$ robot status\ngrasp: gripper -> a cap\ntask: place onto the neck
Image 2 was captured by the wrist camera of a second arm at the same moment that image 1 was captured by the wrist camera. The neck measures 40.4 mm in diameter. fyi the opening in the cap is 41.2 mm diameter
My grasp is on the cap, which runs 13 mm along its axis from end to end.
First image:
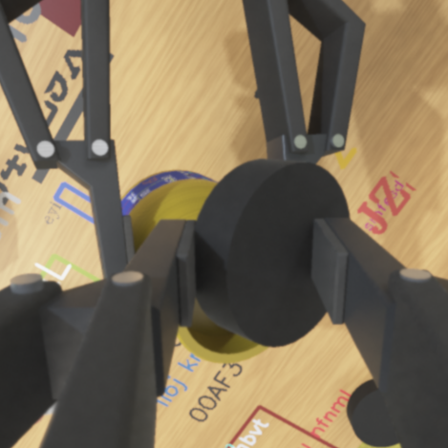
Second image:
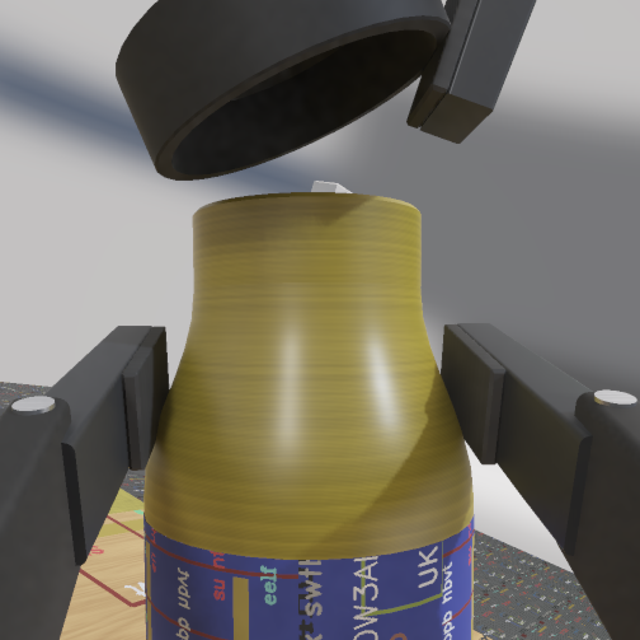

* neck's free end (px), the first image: (237, 303)
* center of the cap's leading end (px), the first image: (258, 247)
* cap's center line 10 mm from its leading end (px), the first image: (286, 254)
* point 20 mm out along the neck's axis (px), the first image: (263, 332)
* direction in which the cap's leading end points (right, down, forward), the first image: [-0.69, -0.21, 0.69]
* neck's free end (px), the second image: (306, 214)
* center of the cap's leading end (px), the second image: (302, 112)
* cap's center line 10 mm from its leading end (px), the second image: (275, 46)
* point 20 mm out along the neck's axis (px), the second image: (305, 100)
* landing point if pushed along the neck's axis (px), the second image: (302, 190)
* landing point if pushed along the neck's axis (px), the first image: (243, 236)

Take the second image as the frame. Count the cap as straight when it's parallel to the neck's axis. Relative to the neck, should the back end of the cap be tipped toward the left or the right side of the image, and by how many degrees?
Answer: Toward the right side, 23 degrees

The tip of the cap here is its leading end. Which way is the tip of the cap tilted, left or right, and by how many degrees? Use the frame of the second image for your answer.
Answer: Right, 23 degrees

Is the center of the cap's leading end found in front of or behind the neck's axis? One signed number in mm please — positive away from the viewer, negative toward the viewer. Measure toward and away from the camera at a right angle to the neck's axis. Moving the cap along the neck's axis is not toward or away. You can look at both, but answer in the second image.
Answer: -20.6

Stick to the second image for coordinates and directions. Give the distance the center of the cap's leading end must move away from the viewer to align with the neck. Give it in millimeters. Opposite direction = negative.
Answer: 20.6

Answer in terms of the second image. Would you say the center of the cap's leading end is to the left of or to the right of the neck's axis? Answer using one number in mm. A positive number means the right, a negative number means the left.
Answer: -0.5

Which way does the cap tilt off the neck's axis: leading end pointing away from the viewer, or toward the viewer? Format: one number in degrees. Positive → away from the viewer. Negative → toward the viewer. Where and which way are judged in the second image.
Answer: 3

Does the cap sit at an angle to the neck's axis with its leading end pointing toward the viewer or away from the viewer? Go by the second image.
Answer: away

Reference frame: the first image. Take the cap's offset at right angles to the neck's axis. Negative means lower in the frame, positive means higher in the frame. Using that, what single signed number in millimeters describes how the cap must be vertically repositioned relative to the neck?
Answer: -20.6 mm

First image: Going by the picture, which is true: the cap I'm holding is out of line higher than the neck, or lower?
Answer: higher

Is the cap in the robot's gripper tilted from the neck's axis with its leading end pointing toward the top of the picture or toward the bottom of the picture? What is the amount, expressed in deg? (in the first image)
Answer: 1° down
